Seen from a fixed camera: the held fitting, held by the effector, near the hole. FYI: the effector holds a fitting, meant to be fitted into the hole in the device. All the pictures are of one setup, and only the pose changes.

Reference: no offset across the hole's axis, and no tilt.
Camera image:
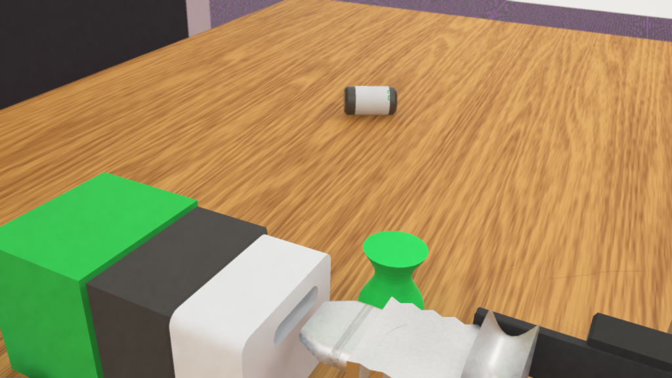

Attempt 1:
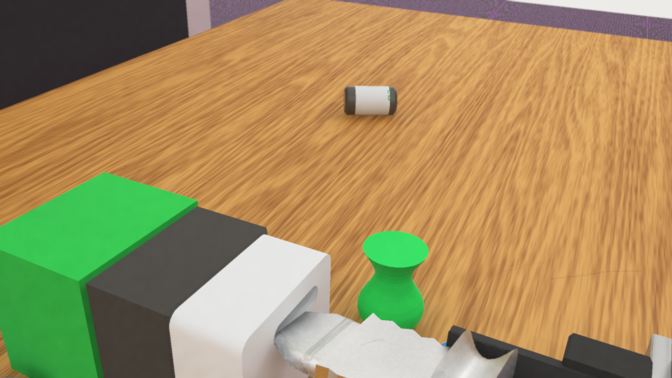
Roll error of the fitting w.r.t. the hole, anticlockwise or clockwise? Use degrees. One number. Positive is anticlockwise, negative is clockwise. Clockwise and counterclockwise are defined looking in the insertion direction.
-7
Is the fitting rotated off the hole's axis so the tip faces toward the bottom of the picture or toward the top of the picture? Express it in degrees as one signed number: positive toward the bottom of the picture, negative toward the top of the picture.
-4

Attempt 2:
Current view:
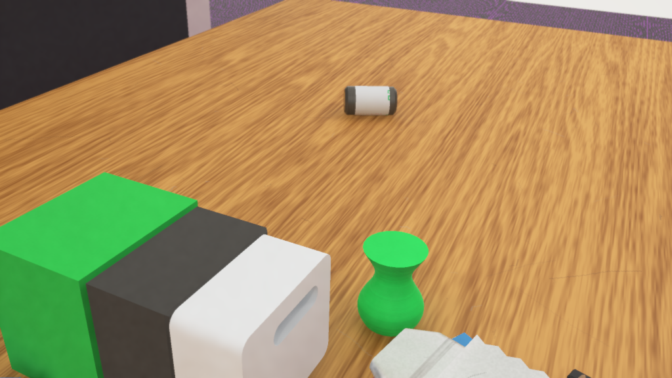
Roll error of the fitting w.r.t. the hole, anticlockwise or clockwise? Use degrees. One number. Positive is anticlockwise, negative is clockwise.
8
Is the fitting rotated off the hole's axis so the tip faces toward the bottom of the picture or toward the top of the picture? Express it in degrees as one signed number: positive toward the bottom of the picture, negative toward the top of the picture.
-11
